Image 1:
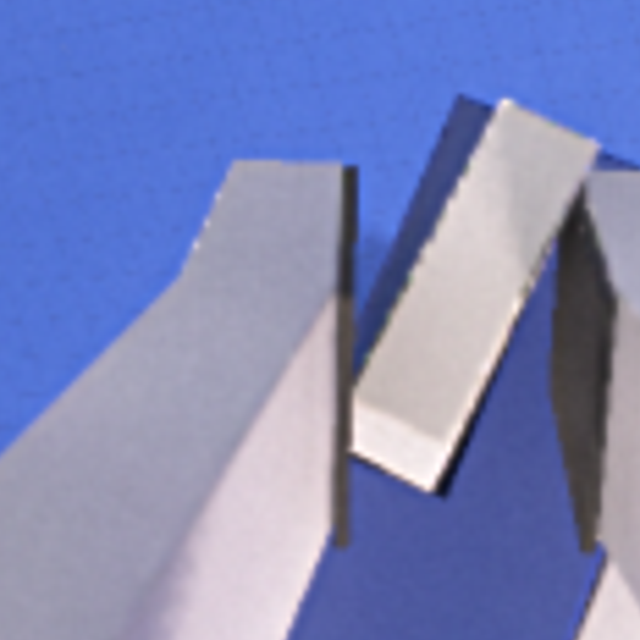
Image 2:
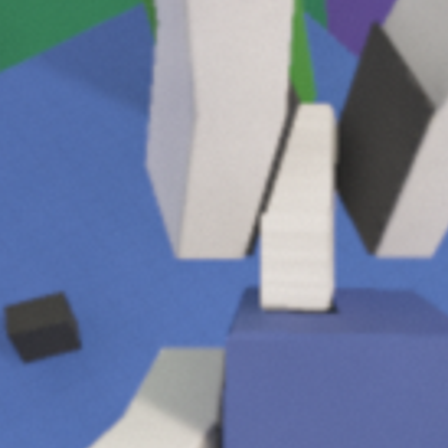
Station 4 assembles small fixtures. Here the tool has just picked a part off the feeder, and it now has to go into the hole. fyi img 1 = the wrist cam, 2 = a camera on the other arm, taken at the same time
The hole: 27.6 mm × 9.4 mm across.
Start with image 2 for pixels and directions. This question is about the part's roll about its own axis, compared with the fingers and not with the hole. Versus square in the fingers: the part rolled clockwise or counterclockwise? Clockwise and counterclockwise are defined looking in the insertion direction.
clockwise
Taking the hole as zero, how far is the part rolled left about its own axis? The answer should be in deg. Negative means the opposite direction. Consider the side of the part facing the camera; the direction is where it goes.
5
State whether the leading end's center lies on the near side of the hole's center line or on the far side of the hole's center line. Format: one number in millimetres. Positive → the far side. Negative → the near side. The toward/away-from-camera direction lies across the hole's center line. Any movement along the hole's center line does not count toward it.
0
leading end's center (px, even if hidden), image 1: [455, 335]
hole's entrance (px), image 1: [456, 334]
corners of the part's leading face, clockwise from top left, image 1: [482, 194], [555, 231], [427, 485], [351, 444]
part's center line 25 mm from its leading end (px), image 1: [475, 268]
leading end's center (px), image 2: [300, 299]
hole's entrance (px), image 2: [300, 301]
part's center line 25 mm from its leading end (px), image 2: [302, 116]
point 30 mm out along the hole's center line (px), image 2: [304, 82]
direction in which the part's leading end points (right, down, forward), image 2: [-0.01, 0.99, 0.10]
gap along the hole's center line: 0 mm
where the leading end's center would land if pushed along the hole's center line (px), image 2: [300, 301]
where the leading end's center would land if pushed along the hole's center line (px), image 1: [455, 336]
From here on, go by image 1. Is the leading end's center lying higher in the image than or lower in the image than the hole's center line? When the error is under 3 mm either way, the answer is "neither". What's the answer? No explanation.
neither
